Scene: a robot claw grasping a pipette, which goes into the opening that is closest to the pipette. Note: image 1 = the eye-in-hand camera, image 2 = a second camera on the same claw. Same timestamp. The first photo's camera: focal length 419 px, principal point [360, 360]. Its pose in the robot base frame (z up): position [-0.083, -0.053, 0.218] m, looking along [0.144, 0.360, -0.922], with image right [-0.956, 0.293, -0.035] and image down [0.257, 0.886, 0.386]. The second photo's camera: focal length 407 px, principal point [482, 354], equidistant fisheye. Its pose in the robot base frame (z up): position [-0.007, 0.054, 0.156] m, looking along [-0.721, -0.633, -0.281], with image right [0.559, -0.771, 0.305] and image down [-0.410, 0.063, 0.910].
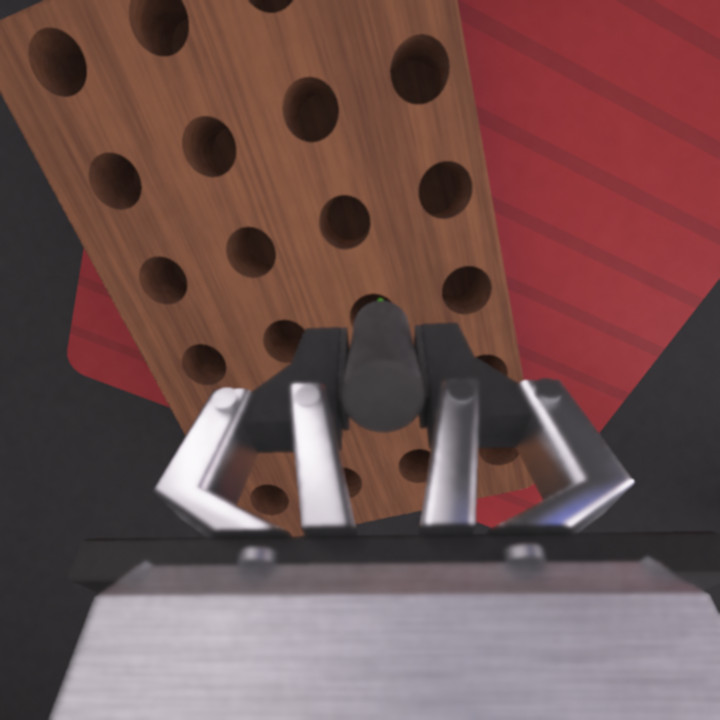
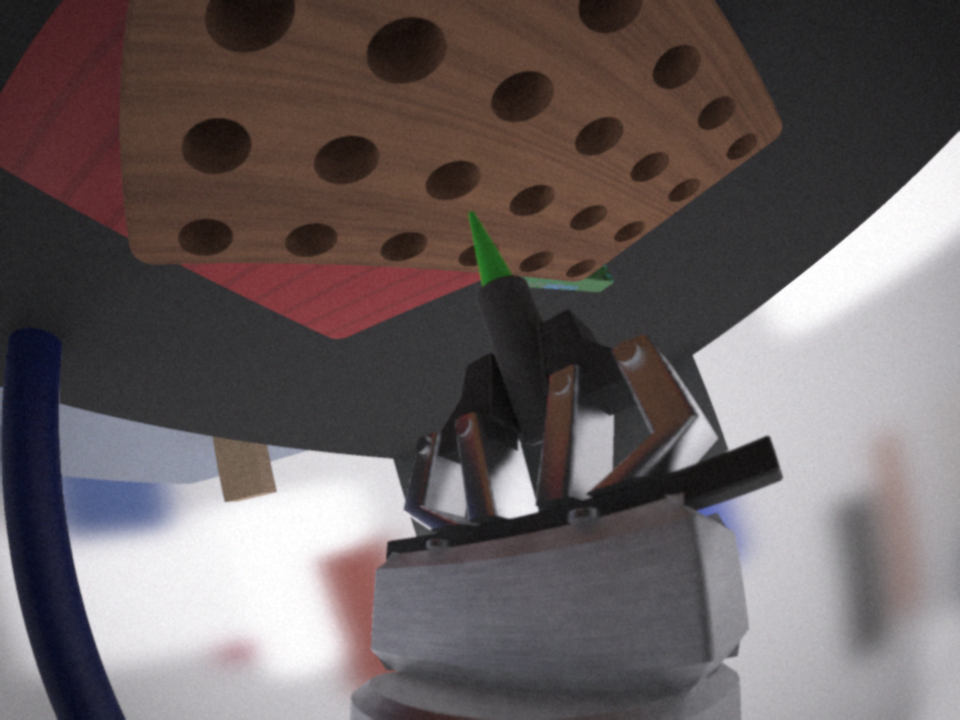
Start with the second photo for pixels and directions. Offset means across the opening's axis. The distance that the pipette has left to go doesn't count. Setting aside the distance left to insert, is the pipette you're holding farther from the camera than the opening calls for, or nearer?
Farther
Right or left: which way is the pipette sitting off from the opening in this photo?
right
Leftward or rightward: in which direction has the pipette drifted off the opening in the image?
Rightward
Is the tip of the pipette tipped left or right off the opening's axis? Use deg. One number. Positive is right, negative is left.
-0.2
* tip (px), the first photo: [380, 301]
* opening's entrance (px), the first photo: [373, 317]
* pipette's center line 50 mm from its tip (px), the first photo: [382, 360]
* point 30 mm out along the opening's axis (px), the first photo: [372, 348]
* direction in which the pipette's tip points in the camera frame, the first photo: [0.04, -0.39, 0.92]
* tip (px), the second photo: [471, 213]
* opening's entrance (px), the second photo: [453, 181]
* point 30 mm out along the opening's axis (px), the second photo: [485, 265]
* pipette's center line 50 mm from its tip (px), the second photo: [530, 369]
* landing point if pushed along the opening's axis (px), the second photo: [464, 194]
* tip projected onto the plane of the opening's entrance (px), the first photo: [380, 295]
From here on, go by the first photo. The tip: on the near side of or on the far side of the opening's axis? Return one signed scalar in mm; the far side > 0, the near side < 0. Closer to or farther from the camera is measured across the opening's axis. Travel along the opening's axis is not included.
-8
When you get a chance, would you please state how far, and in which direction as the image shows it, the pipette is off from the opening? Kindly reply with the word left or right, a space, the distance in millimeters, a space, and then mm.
right 2 mm
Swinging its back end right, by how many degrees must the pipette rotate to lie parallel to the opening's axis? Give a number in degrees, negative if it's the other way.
+0.2
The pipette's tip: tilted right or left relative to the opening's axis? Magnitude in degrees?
right, 0.2°
